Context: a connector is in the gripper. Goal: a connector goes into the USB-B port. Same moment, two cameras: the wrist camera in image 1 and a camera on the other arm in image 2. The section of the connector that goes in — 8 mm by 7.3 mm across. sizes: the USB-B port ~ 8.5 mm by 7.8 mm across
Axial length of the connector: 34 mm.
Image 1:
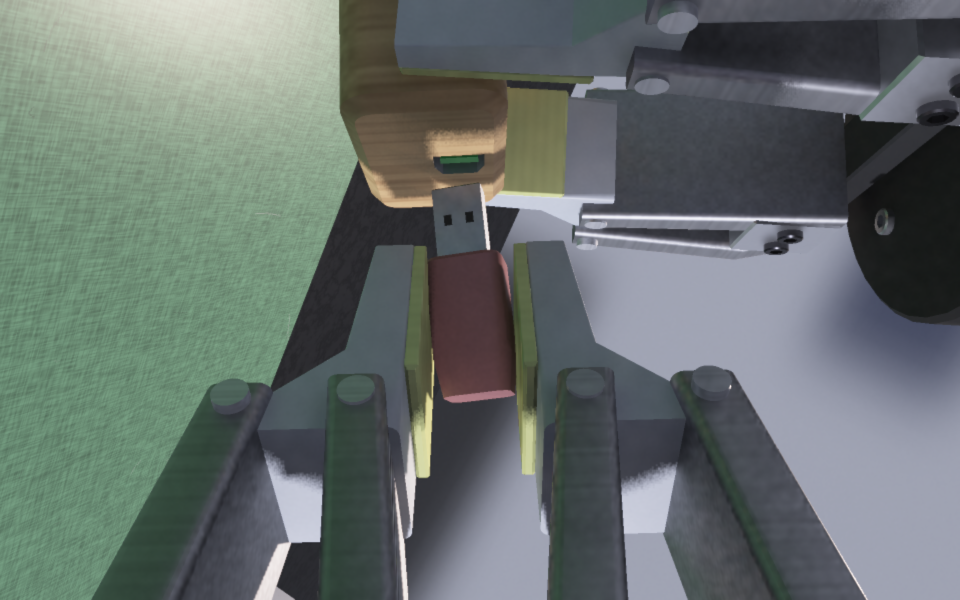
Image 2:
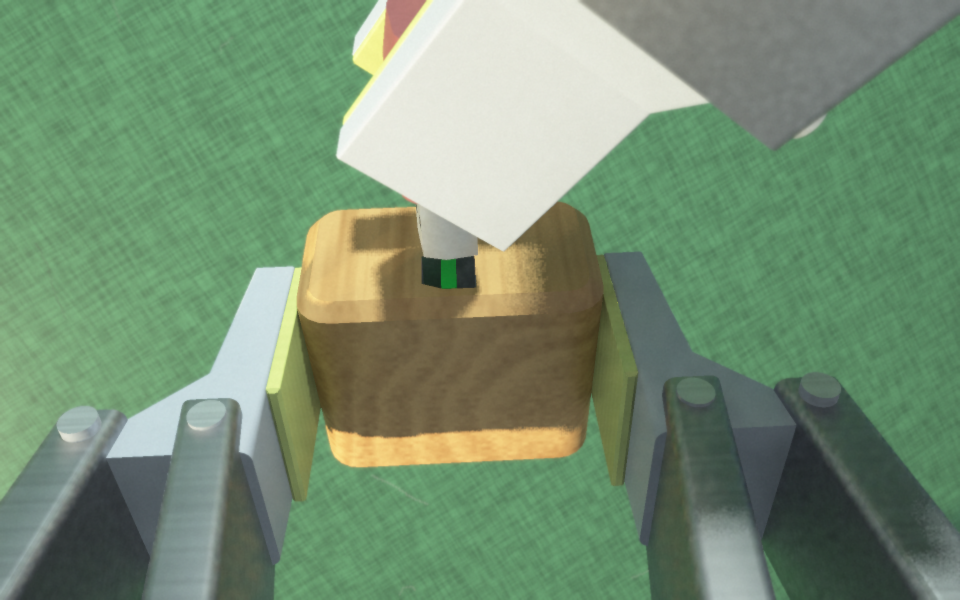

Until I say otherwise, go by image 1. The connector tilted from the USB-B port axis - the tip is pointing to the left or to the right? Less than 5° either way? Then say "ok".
ok
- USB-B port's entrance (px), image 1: [459, 164]
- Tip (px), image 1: [459, 193]
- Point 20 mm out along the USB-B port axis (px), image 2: [441, 151]
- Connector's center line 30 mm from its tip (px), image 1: [477, 371]
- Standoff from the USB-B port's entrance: 5.1 mm
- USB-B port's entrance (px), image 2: [448, 268]
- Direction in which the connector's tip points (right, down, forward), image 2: [0.01, 0.69, 0.72]
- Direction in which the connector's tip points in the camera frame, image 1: [-0.10, -0.96, 0.24]
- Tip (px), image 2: [446, 240]
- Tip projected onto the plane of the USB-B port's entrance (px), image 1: [458, 164]
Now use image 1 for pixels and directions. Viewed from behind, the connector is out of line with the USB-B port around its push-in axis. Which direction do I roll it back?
Clockwise
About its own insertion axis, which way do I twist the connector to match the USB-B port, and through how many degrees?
Clockwise, through 8.7 degrees.
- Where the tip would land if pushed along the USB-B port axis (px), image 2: [448, 267]
